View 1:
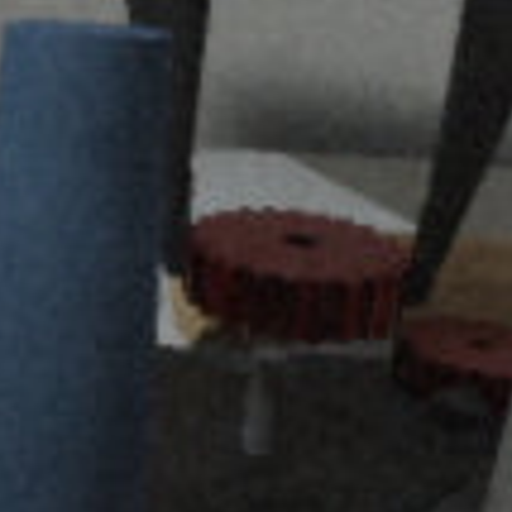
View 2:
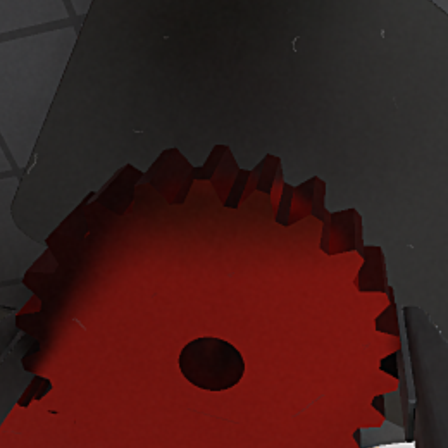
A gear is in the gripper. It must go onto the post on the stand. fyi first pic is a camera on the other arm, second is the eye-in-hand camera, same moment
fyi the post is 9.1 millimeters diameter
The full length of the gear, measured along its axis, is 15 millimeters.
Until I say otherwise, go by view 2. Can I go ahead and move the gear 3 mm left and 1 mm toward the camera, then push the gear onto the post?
Not yet. That move goes the wrong way. Swing the gear's tail end 4° away from the camera, pivoting on its leading end. Move the gear 3 mm right and 1 mm toward the camera. Then guide it straight on.
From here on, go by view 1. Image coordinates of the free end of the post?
(271, 353)
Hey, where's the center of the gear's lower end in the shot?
(292, 299)
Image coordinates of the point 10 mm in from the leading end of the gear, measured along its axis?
(297, 261)
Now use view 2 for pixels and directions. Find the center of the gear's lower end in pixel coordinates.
(227, 312)
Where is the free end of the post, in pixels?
(258, 265)
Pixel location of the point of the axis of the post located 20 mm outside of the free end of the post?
(244, 328)
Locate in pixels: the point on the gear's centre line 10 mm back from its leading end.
(217, 344)
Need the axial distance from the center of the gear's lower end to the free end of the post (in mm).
15 mm
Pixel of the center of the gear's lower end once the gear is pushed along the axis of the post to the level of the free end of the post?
(239, 267)
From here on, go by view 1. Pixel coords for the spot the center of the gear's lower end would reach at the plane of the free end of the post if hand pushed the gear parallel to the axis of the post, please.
(284, 354)
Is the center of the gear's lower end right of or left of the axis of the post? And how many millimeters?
right, 3 mm
